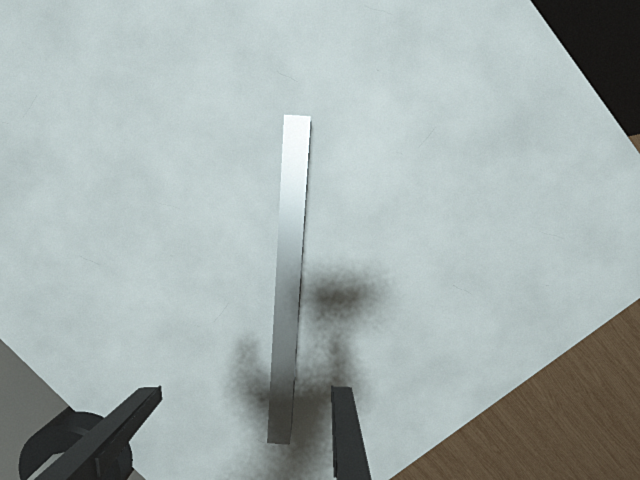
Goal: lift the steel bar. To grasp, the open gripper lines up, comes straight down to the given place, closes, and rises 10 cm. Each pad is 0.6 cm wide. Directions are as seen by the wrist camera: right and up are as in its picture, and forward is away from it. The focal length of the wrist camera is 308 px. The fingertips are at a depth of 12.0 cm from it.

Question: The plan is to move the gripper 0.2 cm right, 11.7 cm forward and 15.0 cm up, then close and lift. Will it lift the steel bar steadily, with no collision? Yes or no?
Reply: No

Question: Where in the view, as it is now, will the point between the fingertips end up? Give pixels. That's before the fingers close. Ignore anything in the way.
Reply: [285, 121]
